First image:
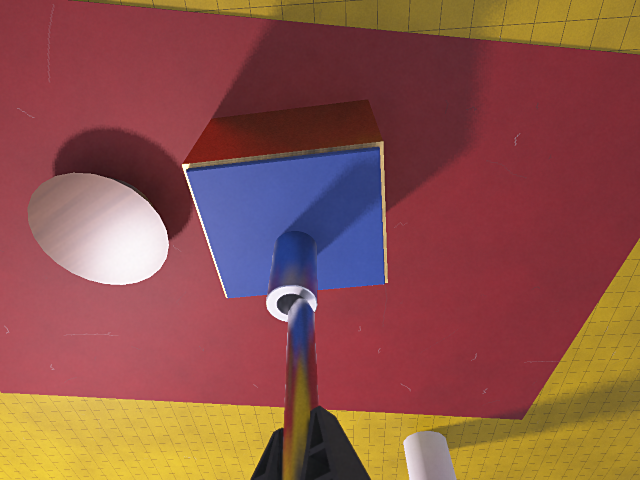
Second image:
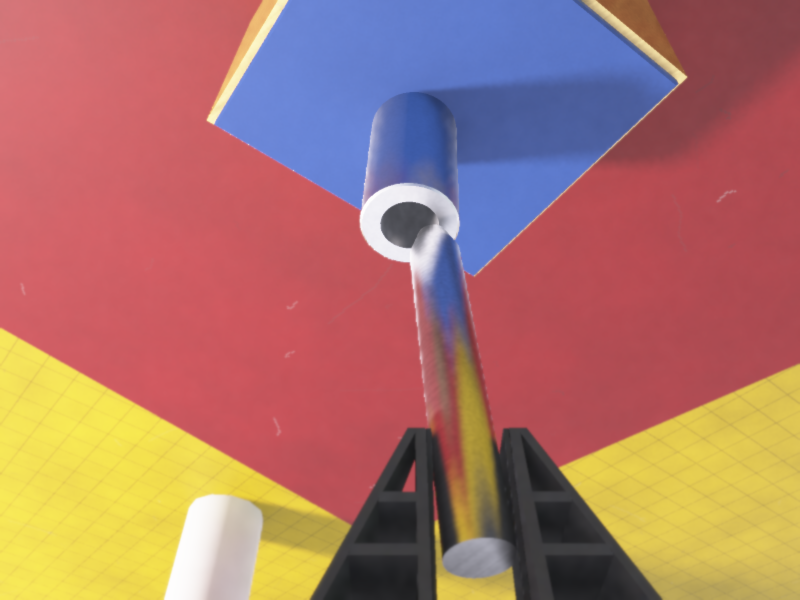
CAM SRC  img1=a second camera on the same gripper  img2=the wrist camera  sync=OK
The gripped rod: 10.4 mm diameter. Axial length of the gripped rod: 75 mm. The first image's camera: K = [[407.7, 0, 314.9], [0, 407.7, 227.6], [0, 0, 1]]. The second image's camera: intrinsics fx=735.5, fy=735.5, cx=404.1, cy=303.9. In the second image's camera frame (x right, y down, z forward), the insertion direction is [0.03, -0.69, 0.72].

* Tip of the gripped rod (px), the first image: [301, 304]
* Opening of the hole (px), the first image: [291, 304]
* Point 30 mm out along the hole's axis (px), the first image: [287, 365]
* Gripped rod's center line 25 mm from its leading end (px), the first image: [301, 349]
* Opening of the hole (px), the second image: [409, 225]
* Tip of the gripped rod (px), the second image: [432, 236]
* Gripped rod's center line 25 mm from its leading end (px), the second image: [443, 315]
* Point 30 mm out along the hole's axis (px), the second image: [405, 325]
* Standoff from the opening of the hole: 0.0027 m
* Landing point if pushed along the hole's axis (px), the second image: [432, 228]
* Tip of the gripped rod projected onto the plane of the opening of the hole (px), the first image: [301, 299]
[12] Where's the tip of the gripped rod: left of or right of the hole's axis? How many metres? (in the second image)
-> 0.0049 m right
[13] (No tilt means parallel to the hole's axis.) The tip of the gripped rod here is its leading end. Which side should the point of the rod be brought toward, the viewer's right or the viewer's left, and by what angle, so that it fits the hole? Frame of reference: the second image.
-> The viewer's right, 5.3°
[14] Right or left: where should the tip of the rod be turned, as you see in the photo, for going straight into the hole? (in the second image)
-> right
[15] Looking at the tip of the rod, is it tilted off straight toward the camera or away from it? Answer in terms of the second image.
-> Away
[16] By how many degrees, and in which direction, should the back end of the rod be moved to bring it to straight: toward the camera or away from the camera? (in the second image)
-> 2.7°, away from the camera
